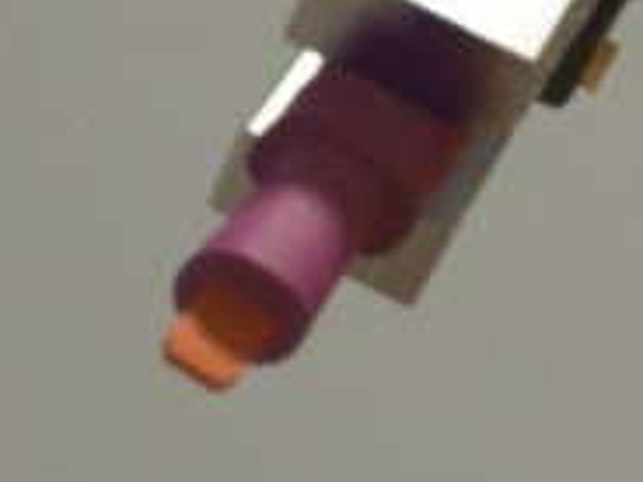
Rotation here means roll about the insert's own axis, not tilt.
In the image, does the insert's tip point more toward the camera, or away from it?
Toward
